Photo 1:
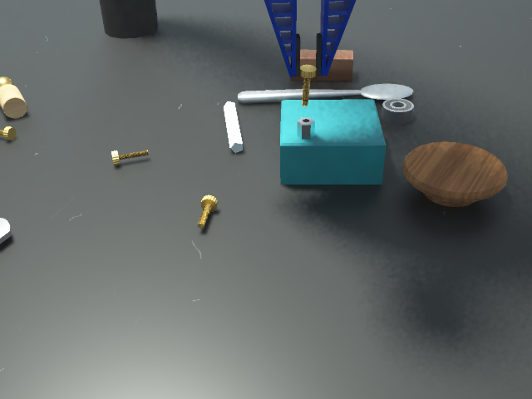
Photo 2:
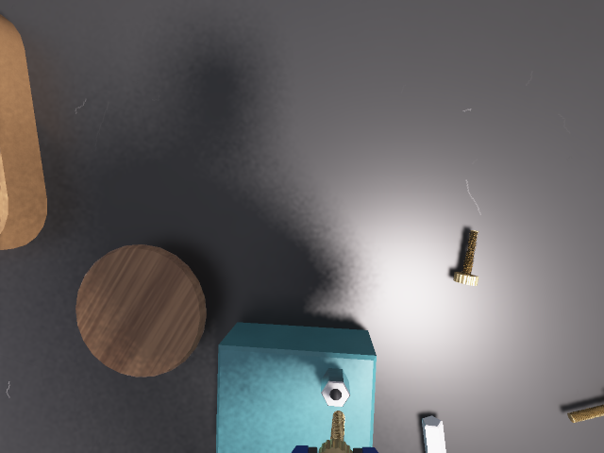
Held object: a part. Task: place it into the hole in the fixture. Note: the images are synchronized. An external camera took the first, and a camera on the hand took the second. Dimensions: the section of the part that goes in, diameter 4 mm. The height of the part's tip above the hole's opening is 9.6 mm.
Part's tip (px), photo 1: (304, 104)
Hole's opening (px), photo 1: (306, 120)
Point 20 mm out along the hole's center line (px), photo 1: (306, 89)
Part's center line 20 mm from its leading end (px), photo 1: (307, 73)
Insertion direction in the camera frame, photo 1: [0.03, 0.82, 0.57]
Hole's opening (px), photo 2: (335, 394)
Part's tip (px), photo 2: (338, 416)
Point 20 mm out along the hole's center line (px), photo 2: (337, 432)
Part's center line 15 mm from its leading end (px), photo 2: (336, 445)
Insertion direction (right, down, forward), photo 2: [0.08, -0.04, 1.00]
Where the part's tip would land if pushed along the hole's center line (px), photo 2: (337, 399)
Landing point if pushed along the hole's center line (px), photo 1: (304, 119)

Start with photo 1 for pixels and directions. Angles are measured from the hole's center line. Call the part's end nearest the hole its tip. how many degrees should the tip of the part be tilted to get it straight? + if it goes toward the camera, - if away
+3°

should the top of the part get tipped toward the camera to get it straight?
no

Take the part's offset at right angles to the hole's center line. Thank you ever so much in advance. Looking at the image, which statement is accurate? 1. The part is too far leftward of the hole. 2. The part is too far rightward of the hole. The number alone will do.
1

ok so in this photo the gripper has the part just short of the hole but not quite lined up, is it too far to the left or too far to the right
too far to the left

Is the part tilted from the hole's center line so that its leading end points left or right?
Left

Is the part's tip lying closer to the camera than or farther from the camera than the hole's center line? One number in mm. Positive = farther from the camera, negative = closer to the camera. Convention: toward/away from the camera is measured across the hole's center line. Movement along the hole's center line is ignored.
1.7
